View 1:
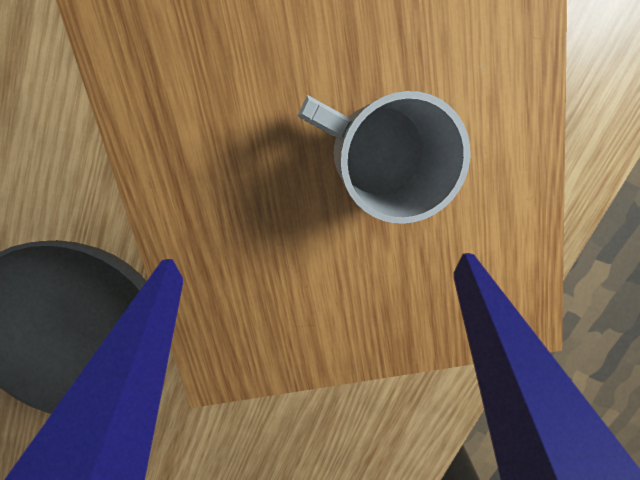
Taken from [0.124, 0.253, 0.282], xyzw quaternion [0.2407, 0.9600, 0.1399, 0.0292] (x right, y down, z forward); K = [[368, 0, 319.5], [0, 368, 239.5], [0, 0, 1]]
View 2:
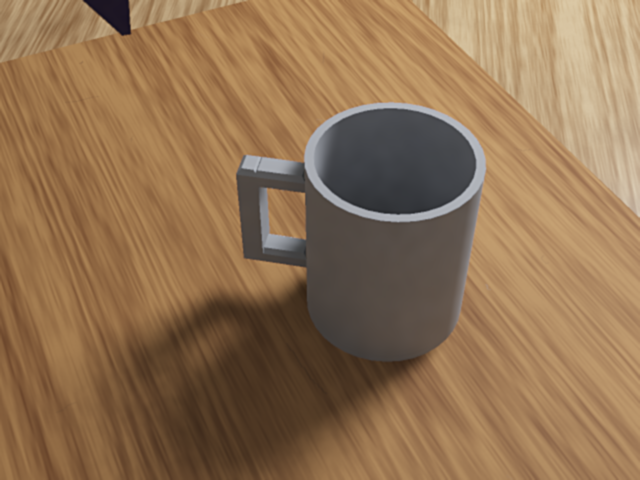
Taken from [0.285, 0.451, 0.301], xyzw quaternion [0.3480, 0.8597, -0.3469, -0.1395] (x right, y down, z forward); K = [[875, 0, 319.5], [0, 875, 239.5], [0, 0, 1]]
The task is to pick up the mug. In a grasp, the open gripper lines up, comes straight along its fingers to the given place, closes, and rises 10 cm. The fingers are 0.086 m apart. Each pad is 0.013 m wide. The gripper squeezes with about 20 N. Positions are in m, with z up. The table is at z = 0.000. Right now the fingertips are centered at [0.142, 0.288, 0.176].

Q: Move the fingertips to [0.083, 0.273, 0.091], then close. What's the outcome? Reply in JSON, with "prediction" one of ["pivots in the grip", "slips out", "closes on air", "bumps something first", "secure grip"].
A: {"prediction": "closes on air"}
